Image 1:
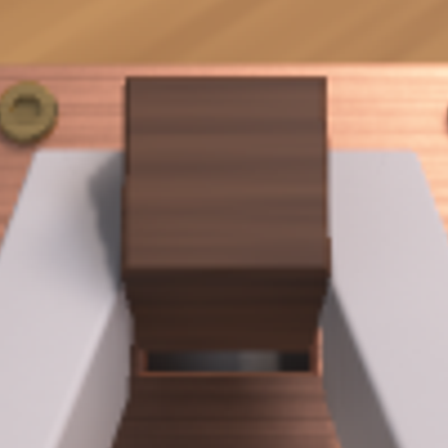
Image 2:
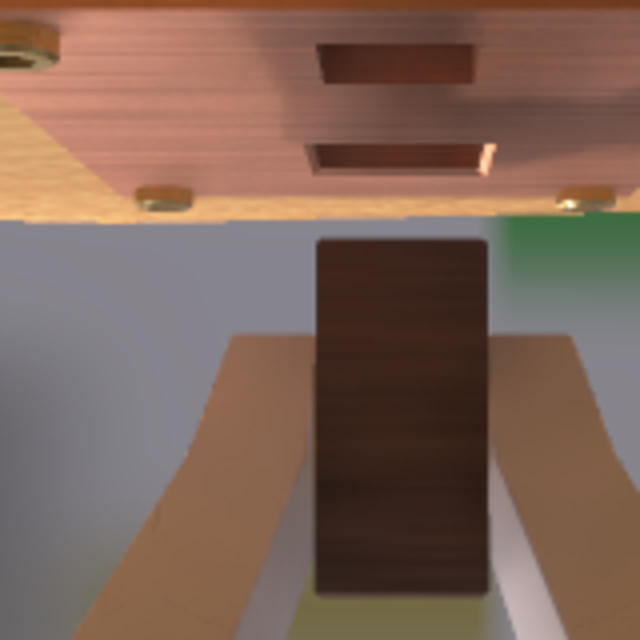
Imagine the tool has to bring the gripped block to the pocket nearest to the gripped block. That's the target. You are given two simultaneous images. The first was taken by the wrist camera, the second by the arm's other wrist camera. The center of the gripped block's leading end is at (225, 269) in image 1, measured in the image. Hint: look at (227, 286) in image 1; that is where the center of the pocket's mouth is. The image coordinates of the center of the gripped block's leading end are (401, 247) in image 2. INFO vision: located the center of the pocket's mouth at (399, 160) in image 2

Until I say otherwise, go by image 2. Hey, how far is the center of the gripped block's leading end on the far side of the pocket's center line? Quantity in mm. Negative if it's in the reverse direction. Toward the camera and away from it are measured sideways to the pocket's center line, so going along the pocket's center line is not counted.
-0.2
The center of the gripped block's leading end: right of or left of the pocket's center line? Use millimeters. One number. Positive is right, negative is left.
0.2
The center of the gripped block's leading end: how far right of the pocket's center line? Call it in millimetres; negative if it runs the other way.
0.2
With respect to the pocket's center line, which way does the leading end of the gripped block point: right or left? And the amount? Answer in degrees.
0.0°
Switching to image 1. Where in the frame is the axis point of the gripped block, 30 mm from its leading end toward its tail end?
(225, 181)
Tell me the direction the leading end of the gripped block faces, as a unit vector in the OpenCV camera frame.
[0.00, 0.34, 0.94]
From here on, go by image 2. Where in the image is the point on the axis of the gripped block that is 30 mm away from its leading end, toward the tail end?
(401, 559)
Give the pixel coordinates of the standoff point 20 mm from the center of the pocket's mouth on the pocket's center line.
(399, 364)
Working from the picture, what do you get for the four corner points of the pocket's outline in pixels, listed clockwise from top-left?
(310, 144), (487, 144), (478, 175), (320, 175)
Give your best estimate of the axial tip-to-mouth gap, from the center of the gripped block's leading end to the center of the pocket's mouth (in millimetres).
8.6 mm
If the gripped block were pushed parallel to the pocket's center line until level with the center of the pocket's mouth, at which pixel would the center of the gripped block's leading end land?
(401, 160)
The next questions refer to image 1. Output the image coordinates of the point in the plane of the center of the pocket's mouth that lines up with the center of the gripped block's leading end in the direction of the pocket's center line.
(225, 289)
